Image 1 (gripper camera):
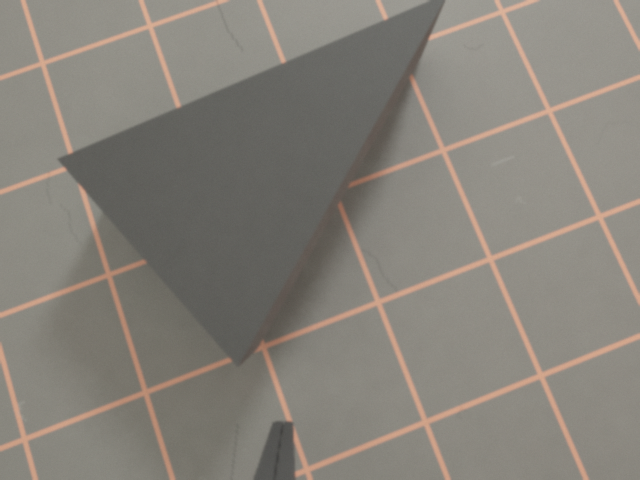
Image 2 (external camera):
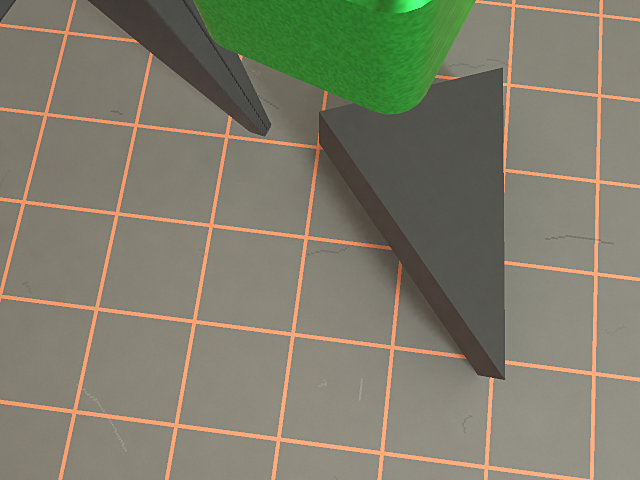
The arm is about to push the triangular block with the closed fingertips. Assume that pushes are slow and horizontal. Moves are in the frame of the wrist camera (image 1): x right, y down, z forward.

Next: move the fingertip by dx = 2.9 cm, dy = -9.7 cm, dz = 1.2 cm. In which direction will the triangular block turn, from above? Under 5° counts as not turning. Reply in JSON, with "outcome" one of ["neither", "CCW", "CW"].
{"outcome": "CCW"}

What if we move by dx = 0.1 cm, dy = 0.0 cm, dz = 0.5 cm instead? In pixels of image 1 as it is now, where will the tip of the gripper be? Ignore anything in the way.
[287, 421]

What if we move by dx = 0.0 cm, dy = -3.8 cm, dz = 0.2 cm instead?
[284, 284]

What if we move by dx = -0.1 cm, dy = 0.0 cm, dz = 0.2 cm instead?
[279, 426]

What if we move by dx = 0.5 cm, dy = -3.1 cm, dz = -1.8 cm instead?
[299, 328]

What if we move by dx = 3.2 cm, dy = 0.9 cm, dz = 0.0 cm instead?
[407, 464]
